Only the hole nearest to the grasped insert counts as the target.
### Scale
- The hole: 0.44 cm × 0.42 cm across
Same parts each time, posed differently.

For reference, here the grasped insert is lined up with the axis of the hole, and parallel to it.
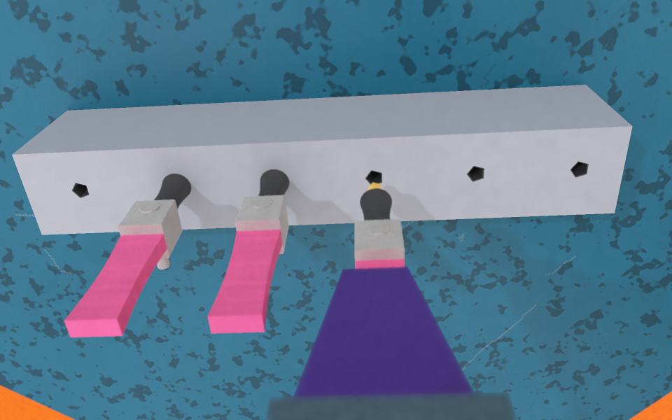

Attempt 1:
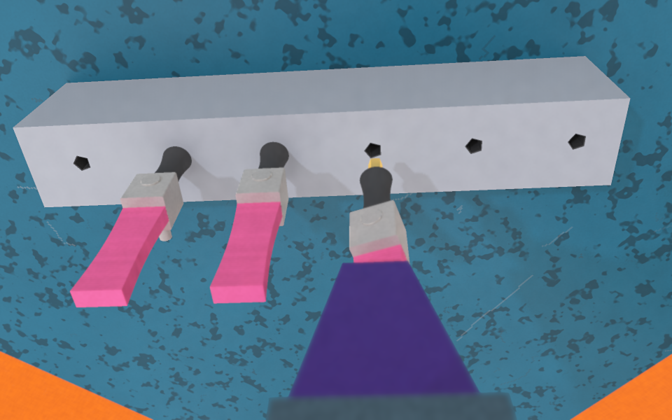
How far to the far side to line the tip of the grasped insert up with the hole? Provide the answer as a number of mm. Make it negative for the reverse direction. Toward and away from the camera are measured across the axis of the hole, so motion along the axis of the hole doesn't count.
2

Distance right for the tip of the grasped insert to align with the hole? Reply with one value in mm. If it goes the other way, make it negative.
0

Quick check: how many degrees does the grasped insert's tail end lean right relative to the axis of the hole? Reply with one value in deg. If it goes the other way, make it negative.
-0.3
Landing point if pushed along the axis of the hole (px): (374, 144)

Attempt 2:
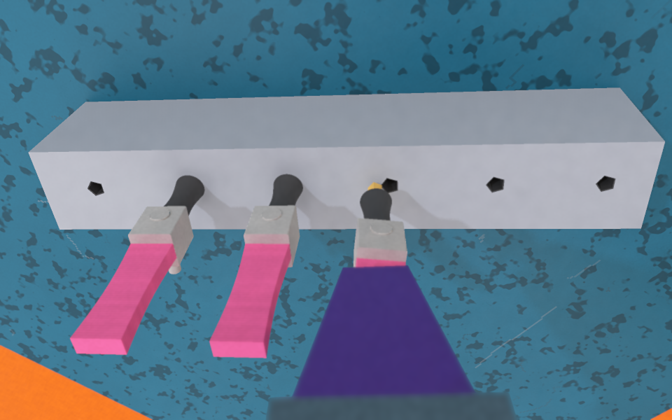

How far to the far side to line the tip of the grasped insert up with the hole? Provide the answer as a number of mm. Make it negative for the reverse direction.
0

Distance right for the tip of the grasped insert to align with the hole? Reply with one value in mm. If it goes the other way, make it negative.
4

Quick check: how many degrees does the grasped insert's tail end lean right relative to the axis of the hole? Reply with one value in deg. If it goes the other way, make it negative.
3.5
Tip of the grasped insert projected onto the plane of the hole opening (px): (375, 185)

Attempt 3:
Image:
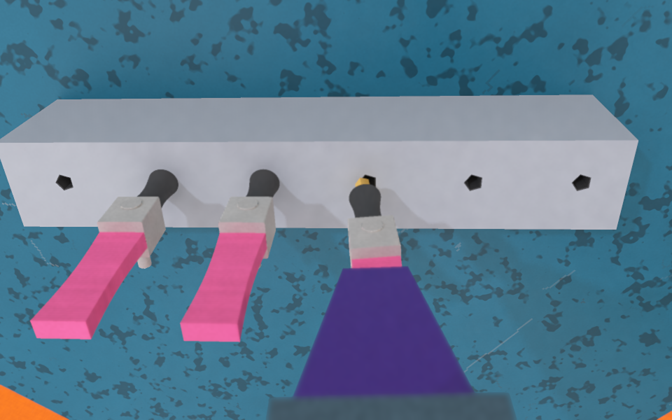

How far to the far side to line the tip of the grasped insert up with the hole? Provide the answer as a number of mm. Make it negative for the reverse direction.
0

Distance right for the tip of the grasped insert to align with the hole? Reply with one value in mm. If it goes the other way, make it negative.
1

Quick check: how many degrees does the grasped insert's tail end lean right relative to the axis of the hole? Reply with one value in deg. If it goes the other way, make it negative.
5.7
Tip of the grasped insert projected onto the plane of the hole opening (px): (362, 182)

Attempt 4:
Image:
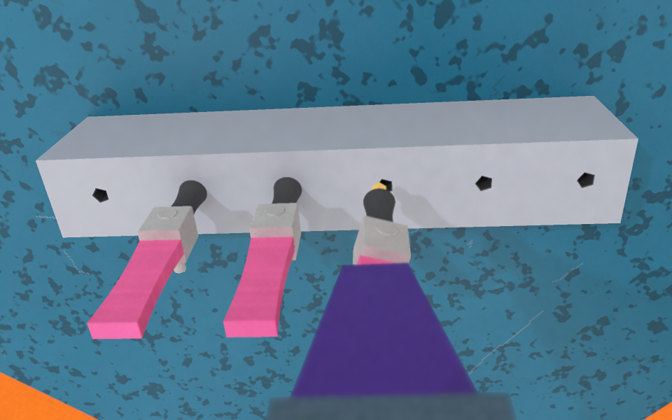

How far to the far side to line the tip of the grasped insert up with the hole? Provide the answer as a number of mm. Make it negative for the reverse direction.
4

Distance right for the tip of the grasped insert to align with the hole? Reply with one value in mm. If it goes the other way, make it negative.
2

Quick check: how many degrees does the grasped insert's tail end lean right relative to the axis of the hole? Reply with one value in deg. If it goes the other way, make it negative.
0.0
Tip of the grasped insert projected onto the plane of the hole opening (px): (378, 173)
